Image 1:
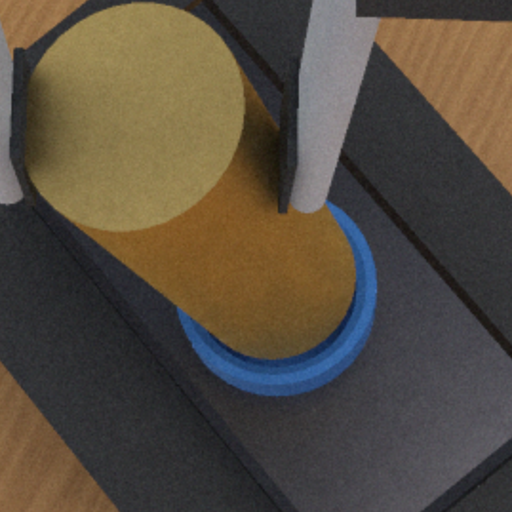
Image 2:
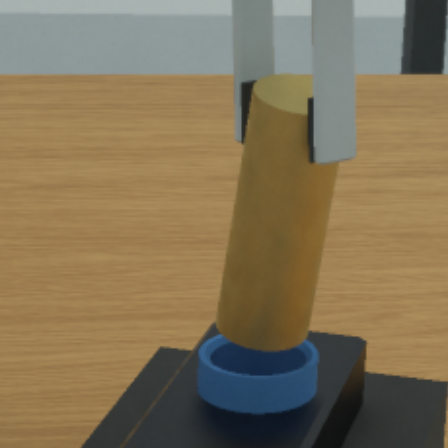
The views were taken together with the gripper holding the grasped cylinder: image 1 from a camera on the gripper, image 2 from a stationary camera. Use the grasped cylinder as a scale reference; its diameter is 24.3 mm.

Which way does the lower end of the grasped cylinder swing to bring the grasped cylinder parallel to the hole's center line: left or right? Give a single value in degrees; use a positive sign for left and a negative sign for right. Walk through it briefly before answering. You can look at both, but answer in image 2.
Lower end at (262, 326)
50 mm back along its center line: (291, 154)
If it were straight, that would be at (271, 143)
The difference has a component of 20.4 px right
At about 3.97 px/mm, that's 20.4 / 3.97 = 5.1 mm
Its tail end leans asin(5.1 / 50) = 6° that way, so its lower end points left
So: -6
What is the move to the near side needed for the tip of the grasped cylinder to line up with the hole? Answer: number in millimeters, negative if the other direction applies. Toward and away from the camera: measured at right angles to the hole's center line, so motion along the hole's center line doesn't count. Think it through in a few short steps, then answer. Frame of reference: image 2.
Image 2: lower end at (262, 326), hole at (258, 353)
Image 1: lower end at (274, 278), hole at (274, 285)
Let g be the gap along the axis, d the offset away from image 2's camera, and s the offset to the right in image 2
s ≈ 0.5 mm
In image 2 it looks 7.0 mm out along the axis: 0.91 g + 0.4 d = 7.0
In image 1 it looks 0.9 mm out along the axis: 0.26 g - 0.74 d - 0.62 s = 0.9
Solving: g = 7.3 mm, d = 0.9 mm
So: 0.9
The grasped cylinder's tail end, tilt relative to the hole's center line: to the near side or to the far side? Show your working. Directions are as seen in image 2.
If it were straight, the grasped cylinder would be seen about 67° from end-on
It's seen about 60° from end-on
Its tail end leans 67 - 60 = 7° to the near side, so its lower end points to the far side
So: near side
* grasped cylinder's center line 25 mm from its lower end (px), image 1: (232, 231)
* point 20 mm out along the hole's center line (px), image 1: (266, 248)
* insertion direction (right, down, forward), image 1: [0.08, 0.14, 0.99]
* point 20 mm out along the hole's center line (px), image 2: (262, 281)
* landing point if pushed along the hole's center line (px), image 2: (260, 351)
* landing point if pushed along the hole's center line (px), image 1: (277, 291)
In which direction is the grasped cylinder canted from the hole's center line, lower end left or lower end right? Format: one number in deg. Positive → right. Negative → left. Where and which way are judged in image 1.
10
